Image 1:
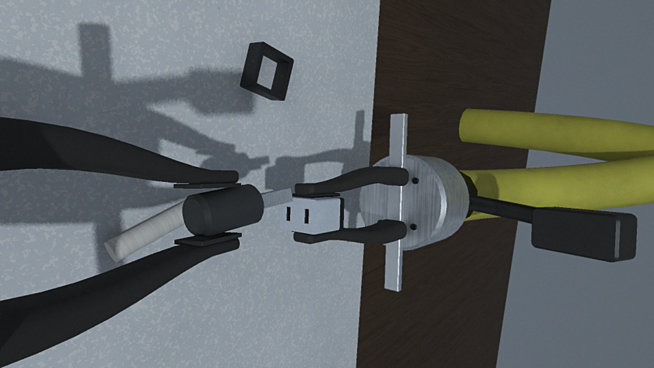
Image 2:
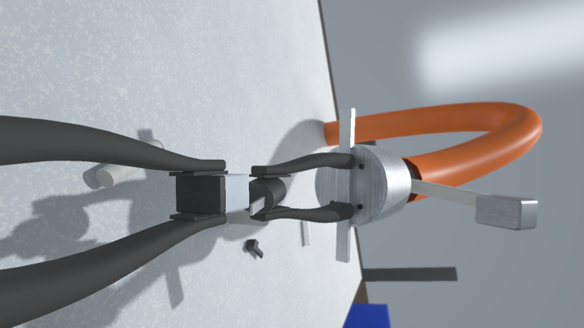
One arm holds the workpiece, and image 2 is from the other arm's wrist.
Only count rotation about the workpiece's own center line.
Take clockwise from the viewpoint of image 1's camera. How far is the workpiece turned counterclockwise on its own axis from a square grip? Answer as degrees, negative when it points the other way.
5
